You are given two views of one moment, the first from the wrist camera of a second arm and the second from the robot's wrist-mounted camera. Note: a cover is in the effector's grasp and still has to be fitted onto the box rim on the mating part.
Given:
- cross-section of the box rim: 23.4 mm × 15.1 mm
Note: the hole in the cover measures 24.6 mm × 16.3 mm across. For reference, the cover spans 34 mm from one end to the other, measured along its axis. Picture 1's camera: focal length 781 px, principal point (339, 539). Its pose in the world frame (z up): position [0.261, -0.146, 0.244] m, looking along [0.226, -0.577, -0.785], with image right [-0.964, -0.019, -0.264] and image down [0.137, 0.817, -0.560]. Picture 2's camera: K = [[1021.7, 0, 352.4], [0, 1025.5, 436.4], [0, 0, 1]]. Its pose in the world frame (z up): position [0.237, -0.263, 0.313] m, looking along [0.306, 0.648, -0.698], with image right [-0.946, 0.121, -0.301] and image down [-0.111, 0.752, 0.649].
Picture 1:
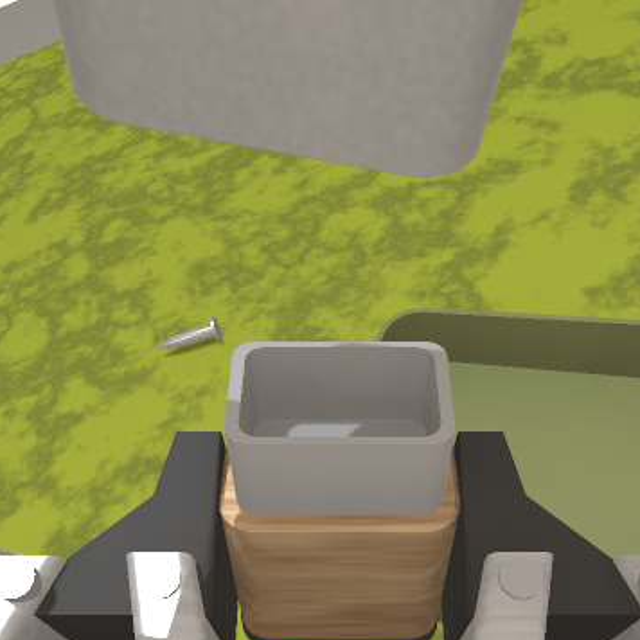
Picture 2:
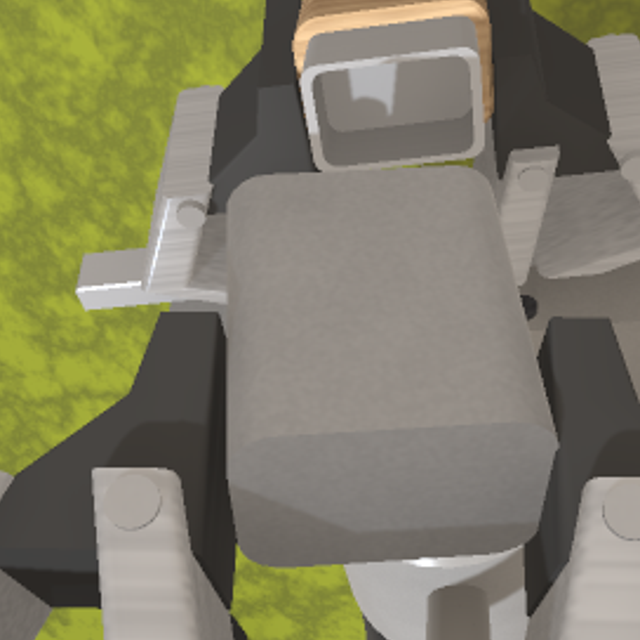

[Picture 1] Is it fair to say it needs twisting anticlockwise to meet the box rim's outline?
Yes

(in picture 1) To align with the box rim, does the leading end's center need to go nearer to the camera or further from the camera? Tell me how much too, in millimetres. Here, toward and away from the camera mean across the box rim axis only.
0 mm

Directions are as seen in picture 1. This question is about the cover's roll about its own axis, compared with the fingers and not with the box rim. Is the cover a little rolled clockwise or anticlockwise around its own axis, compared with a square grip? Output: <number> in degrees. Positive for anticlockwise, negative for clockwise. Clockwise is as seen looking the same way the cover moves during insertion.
-1

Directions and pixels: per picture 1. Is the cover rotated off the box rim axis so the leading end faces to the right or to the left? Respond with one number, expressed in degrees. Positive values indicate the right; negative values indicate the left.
-5

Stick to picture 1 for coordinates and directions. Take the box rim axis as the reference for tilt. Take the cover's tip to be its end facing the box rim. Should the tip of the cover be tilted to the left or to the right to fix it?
The tip should be tilted to the right.

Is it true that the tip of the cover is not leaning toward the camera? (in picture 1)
Yes

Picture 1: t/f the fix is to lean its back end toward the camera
false
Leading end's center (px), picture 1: (292, 58)
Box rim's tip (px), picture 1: (339, 389)
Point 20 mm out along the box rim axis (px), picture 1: (339, 216)
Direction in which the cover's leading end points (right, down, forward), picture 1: [-0.09, 0.41, 0.91]
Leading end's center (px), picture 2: (360, 243)
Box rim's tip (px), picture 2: (394, 113)
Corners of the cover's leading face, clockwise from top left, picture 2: (222, 174), (496, 161), (478, 303), (239, 316)
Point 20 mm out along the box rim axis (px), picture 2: (392, 184)
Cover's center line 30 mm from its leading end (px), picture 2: (387, 460)
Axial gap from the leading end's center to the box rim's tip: 32 mm
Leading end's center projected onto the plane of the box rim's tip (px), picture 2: (368, 118)
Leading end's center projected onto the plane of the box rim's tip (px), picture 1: (307, 391)

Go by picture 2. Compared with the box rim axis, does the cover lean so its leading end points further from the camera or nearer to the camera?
Nearer

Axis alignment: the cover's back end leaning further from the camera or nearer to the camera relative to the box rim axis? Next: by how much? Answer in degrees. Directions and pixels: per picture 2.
Further, 10 deg
